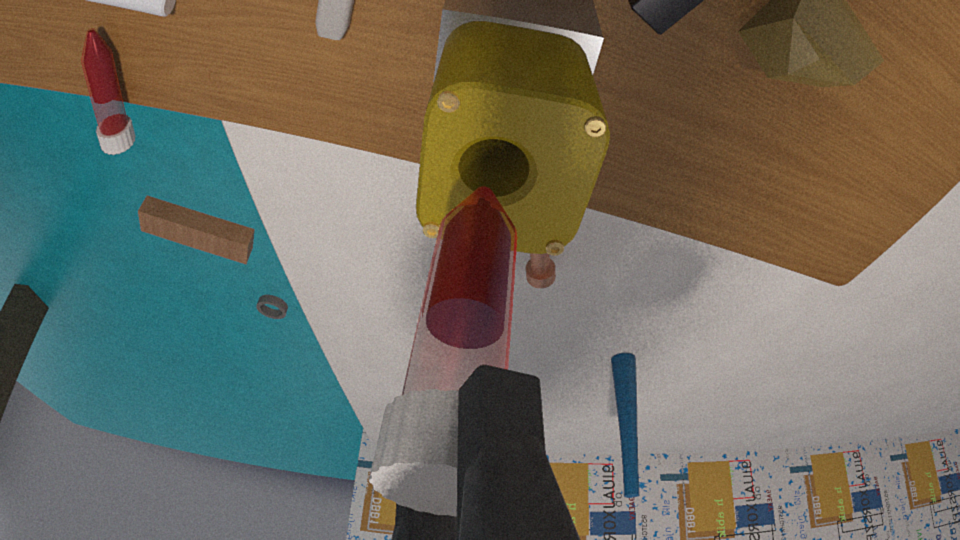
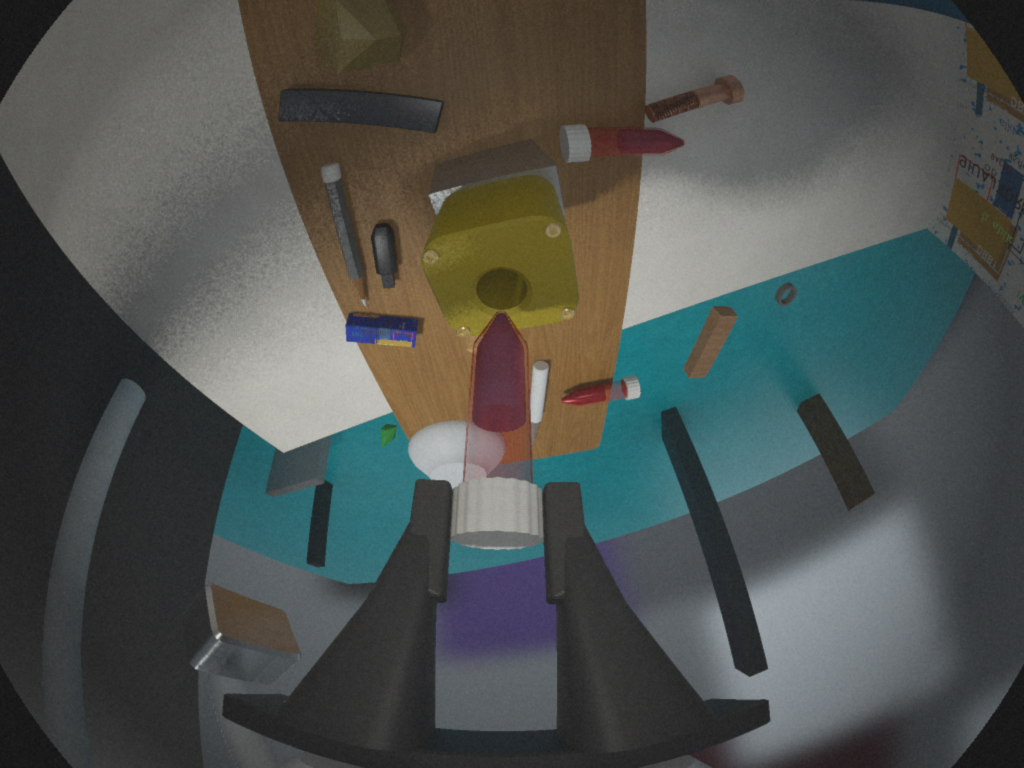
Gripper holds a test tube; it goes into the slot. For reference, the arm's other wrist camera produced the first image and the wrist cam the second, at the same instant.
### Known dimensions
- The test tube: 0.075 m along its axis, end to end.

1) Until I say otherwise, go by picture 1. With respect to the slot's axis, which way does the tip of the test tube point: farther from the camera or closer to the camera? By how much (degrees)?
Farther, 1°
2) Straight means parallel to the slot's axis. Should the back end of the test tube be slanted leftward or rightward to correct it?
It should be slanted rightward.
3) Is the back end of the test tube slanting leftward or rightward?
It slants leftward.
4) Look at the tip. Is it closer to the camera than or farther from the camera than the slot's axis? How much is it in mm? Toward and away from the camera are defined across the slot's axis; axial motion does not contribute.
Closer, 0.7 mm
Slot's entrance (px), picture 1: [493, 173]
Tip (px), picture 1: [484, 193]
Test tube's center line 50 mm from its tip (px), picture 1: [459, 360]
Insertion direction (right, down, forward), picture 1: [0.05, -0.72, 0.70]
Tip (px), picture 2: [501, 315]
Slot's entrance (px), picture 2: [501, 293]
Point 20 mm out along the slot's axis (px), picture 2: [500, 329]
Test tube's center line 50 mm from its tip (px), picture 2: [498, 445]
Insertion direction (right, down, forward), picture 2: [0.00, -0.77, 0.64]
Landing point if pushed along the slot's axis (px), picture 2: [501, 298]
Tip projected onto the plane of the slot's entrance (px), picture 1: [485, 170]
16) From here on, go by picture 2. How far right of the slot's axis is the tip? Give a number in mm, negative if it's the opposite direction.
+0.2
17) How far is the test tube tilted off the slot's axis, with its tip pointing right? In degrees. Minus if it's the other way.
0
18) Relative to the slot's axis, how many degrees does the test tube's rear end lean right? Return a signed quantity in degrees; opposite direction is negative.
0
